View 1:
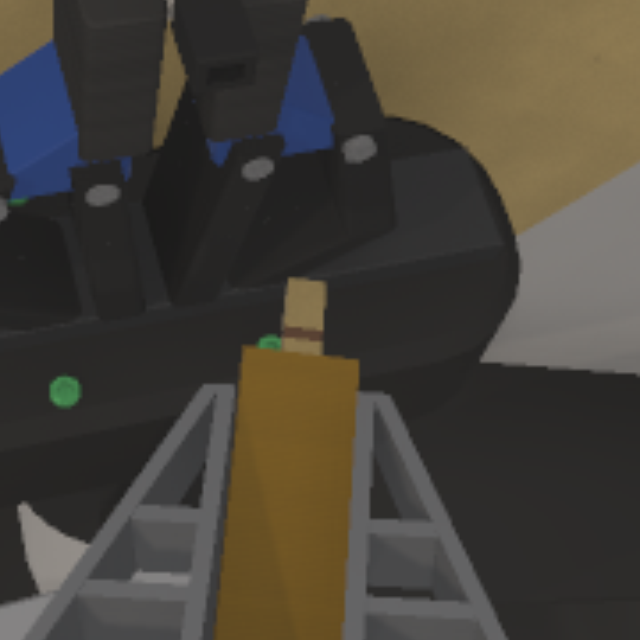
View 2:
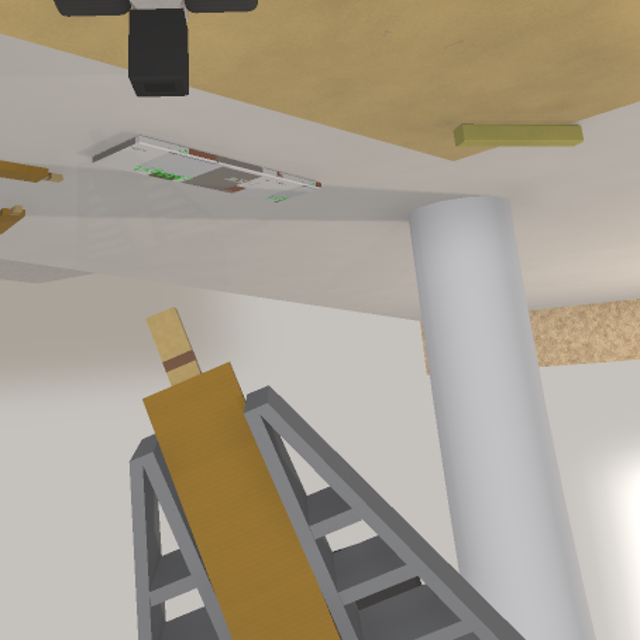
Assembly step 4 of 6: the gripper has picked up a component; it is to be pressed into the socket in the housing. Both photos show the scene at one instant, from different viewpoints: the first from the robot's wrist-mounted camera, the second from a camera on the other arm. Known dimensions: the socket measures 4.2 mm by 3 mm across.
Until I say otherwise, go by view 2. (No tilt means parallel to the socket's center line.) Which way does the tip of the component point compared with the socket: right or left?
Left
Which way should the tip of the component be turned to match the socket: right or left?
Right
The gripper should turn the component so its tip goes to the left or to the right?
So the tip goes to the right.
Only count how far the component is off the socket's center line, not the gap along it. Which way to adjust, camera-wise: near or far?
Near.
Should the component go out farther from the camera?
No
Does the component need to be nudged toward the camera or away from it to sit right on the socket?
Toward it
